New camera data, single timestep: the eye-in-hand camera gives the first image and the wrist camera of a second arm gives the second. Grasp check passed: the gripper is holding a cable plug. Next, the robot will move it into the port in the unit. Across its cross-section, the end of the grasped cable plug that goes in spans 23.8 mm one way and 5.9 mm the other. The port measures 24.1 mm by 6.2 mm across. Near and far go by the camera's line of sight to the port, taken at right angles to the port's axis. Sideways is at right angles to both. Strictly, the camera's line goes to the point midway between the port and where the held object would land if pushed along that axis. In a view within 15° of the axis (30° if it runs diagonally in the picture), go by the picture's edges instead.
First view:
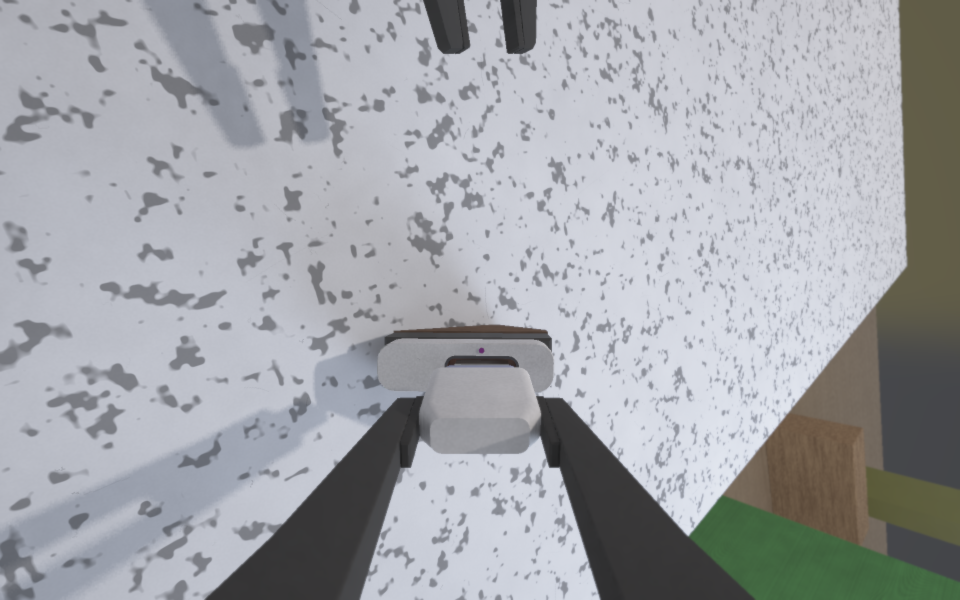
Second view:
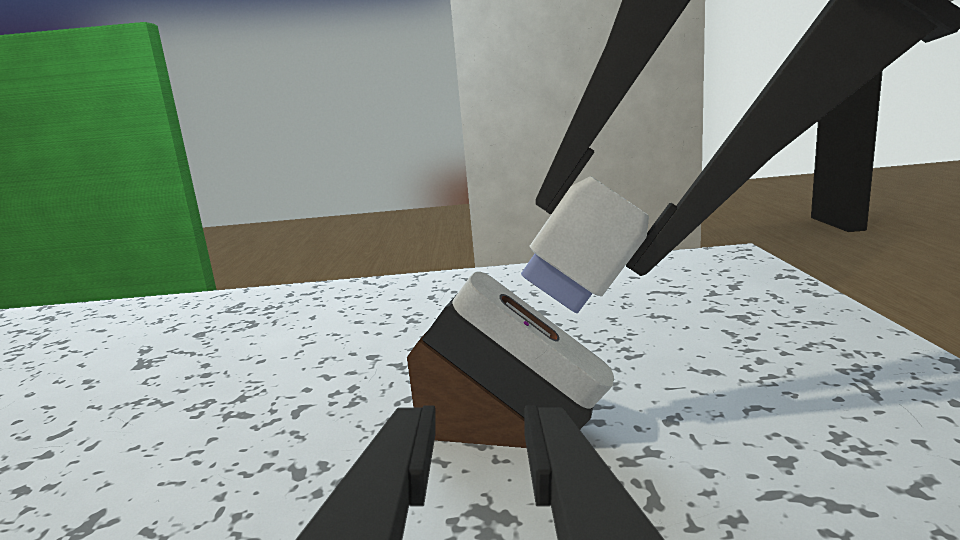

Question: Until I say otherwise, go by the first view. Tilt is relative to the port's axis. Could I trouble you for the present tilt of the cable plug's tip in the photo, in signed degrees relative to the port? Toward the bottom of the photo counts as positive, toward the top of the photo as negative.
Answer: -9°

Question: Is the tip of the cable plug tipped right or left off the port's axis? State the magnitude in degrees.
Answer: Left, 2 deg

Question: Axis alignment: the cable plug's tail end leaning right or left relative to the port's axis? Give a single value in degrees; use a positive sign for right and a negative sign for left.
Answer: +2

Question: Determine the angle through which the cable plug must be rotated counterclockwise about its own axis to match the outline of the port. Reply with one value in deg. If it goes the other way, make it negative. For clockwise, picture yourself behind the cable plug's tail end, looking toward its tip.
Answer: 0
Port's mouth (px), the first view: [481, 367]
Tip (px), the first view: [480, 373]
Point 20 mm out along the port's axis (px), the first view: [479, 379]
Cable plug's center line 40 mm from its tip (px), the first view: [480, 435]
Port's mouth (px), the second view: [529, 317]
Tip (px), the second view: [549, 293]
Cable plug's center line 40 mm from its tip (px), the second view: [619, 196]
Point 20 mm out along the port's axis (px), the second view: [563, 275]
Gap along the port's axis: 11.8 mm
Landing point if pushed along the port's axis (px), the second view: [529, 317]
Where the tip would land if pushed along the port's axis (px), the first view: [481, 367]
